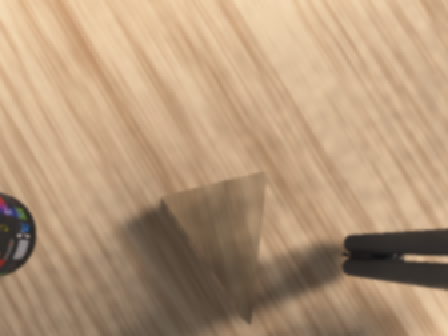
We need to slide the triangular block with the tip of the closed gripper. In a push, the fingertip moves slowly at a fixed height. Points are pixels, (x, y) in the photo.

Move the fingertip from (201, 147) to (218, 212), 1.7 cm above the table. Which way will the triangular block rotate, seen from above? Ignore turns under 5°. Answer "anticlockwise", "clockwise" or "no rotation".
no rotation

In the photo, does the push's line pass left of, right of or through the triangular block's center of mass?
Through it

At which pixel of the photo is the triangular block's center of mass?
(221, 231)

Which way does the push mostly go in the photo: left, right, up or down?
down
